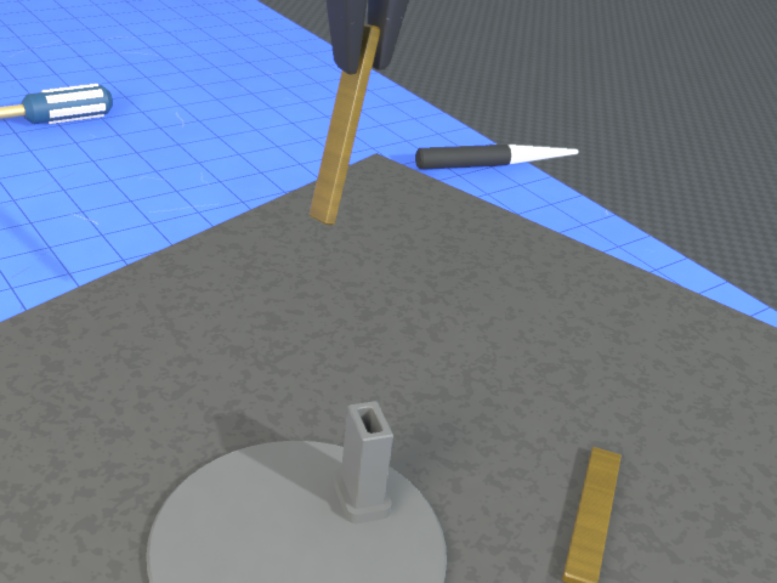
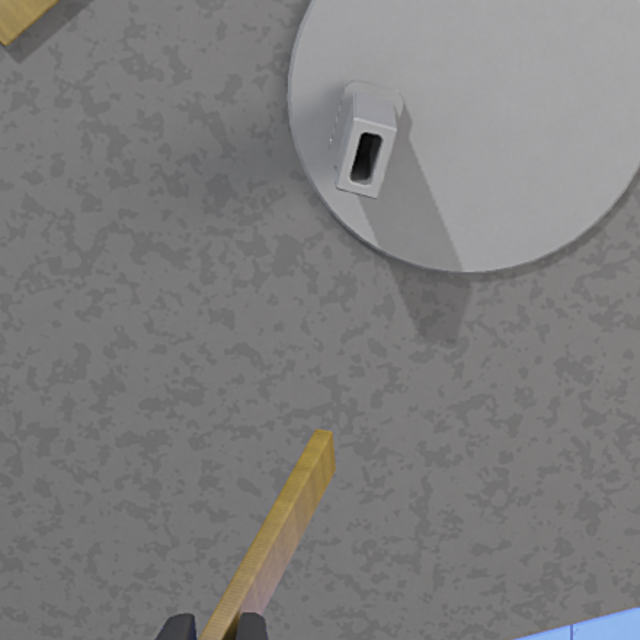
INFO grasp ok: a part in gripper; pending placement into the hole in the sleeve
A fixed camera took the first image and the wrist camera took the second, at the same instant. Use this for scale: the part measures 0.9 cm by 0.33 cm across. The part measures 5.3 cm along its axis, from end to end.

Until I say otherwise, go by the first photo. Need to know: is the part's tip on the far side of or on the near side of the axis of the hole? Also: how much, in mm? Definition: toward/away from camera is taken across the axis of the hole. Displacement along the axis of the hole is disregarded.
Far side, 37.9 mm
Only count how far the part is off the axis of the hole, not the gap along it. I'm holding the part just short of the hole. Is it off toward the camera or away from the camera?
It's off away from the camera.
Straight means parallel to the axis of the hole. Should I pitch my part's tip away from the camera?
Yes.
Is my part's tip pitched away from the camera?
No.
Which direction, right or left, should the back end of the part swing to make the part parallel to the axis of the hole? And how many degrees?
Left, 8 degrees
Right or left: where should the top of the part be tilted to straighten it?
left
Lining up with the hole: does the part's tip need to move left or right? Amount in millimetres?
Right, 17.6 mm
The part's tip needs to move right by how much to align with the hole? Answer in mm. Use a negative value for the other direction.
17.6
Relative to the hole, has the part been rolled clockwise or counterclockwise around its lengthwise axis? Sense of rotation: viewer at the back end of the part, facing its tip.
Counterclockwise
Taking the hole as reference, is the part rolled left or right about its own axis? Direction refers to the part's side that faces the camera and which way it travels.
Right
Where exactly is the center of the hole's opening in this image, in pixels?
(370, 419)
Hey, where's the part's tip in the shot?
(321, 220)
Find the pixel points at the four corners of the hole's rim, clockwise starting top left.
(357, 408), (372, 406), (383, 430), (368, 433)
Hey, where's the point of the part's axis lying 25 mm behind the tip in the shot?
(342, 130)
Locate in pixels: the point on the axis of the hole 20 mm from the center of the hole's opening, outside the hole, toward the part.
(377, 358)
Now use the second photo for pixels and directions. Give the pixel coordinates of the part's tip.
(326, 448)
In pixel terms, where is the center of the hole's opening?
(365, 159)
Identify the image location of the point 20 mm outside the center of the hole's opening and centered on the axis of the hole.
(366, 188)
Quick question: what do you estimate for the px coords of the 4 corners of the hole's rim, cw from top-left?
(361, 131), (383, 137), (369, 187), (348, 181)
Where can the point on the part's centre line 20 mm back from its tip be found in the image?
(284, 527)
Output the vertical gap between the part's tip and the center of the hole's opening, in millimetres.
36.4 mm
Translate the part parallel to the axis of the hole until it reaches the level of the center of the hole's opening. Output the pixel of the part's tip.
(331, 360)
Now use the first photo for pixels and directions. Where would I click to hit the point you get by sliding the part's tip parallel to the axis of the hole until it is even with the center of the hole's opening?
(314, 328)
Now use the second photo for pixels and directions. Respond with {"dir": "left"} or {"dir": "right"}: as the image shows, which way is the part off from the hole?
{"dir": "left"}
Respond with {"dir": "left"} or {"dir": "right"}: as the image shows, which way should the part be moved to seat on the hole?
{"dir": "right"}
